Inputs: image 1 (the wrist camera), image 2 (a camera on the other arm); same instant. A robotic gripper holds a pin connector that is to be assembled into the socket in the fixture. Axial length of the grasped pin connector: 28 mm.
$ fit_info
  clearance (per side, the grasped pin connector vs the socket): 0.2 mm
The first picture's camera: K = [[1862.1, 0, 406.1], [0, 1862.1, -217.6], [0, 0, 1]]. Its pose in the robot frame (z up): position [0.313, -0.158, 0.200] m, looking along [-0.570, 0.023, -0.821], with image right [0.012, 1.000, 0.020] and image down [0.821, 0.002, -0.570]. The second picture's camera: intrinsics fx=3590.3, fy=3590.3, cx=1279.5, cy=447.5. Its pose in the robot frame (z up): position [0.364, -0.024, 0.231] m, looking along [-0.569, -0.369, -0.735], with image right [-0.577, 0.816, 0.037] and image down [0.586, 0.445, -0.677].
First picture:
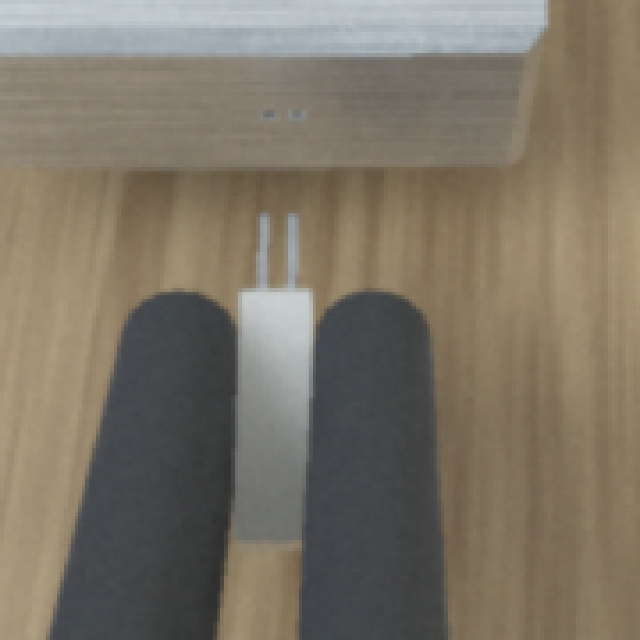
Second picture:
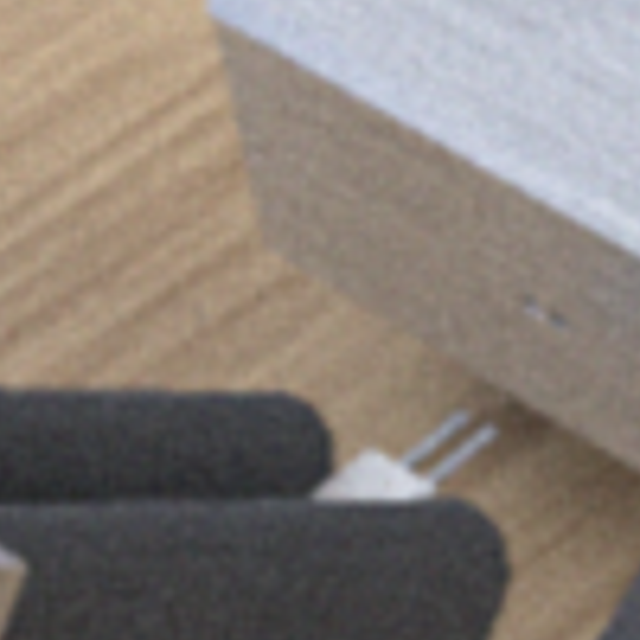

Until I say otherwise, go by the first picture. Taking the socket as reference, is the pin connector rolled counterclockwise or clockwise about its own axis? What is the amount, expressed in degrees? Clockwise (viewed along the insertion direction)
Unclear from this view: probably between 21° clockwise and 24° counterclockwise. A closer look or another angle would help.
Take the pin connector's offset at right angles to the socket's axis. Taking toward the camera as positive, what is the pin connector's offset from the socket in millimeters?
-6.0 mm
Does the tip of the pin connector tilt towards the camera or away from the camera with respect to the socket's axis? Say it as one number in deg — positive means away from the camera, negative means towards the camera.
+1
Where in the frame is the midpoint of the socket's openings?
(283, 115)
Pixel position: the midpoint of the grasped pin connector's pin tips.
(278, 217)
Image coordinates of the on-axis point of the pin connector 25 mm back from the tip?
(272, 509)
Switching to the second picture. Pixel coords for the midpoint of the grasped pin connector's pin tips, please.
(479, 424)
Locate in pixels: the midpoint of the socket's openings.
(544, 312)
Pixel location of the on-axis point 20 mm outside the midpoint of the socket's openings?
(340, 478)
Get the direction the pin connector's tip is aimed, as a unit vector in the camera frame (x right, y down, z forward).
[0.57, -0.58, 0.58]
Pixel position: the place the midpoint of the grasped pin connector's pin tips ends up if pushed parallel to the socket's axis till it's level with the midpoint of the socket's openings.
(548, 367)
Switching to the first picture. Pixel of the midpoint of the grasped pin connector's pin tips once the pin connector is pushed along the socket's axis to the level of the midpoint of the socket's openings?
(280, 143)
